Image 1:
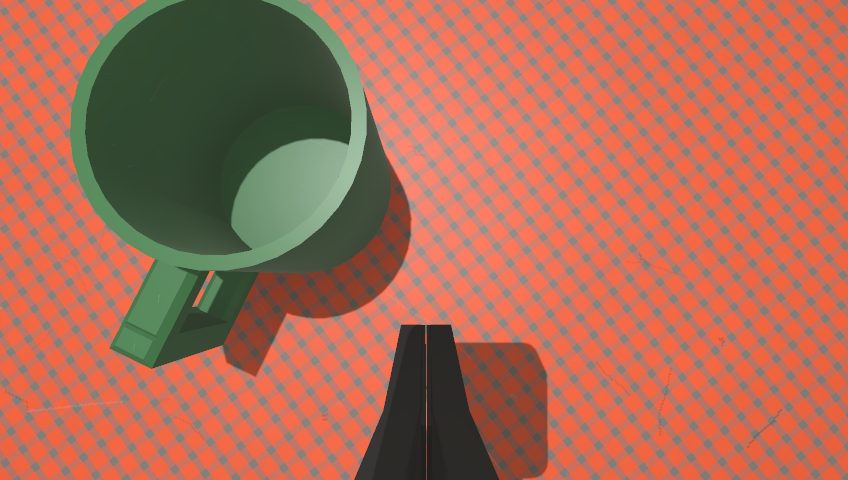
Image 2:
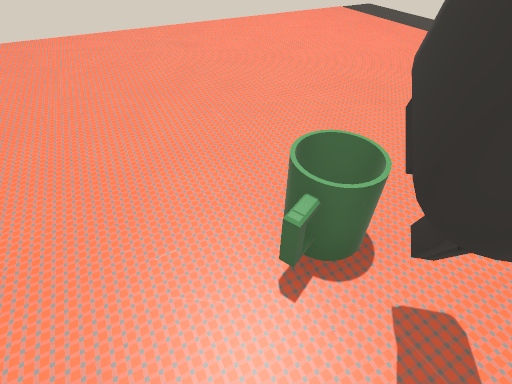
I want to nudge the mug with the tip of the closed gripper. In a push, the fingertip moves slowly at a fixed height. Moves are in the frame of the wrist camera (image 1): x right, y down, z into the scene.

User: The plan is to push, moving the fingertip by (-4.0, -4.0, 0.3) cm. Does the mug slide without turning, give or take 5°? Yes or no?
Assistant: Yes

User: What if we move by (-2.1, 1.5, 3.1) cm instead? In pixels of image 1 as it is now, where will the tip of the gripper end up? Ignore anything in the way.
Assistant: (359, 379)

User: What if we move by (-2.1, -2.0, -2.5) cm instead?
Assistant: (320, 287)
